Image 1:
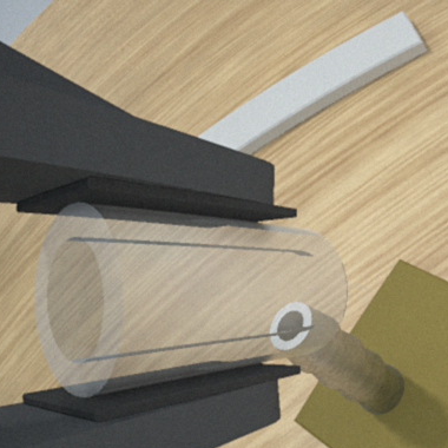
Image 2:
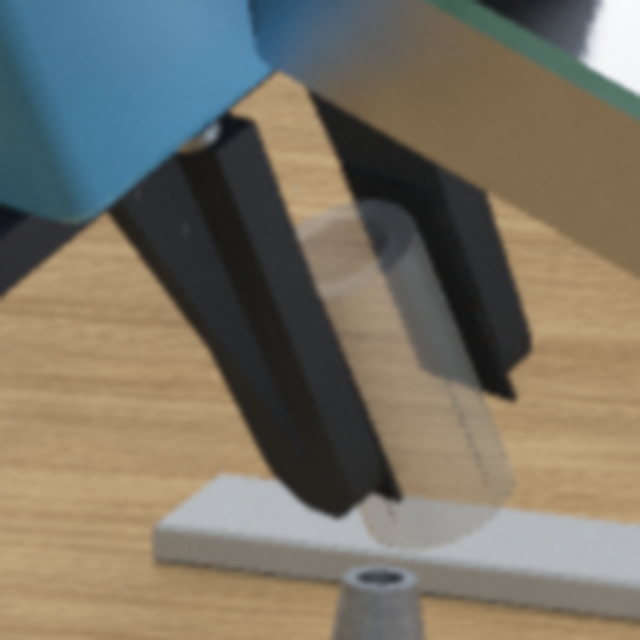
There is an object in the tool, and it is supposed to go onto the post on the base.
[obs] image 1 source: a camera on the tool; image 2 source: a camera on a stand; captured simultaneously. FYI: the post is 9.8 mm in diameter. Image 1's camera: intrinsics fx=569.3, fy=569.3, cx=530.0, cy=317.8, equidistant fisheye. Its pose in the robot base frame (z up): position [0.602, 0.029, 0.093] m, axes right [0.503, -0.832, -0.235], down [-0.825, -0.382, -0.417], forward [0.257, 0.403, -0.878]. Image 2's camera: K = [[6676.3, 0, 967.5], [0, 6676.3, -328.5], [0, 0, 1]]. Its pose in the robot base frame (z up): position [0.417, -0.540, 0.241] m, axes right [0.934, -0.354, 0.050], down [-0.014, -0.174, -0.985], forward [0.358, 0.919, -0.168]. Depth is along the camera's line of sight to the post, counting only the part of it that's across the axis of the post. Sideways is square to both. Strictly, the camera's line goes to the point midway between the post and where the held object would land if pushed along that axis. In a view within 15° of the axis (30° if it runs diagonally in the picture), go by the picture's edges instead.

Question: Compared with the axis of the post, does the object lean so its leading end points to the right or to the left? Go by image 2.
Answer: right
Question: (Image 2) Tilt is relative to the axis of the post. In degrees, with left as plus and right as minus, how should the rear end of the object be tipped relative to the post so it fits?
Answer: -20°
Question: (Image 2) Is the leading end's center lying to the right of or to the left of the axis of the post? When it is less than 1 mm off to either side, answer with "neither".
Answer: right
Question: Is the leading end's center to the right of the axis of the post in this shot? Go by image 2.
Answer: yes
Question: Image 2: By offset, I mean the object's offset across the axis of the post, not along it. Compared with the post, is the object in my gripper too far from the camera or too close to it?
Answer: It's too close to the camera.
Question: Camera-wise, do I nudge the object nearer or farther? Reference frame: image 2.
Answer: farther
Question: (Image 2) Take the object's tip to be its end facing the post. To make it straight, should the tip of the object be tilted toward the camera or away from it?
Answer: The tip should be tilted 20° toward the camera.
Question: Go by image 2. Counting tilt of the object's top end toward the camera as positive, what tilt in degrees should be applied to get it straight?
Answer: -20°
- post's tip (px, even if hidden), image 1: [290, 325]
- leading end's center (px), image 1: [296, 291]
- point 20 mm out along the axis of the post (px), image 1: [200, 257]
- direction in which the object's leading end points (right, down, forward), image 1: [0.24, -0.06, 0.97]
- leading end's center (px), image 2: [440, 500]
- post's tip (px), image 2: [380, 577]
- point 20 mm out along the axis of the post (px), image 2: [387, 387]
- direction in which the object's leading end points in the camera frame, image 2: [0.27, 0.83, 0.49]
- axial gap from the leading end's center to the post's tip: 10 mm
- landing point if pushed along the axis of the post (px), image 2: [436, 598]
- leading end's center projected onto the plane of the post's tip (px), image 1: [337, 325]
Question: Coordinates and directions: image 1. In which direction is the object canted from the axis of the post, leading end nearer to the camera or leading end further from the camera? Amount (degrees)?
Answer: further, 15 degrees
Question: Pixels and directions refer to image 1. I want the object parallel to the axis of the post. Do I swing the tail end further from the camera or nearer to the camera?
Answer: further
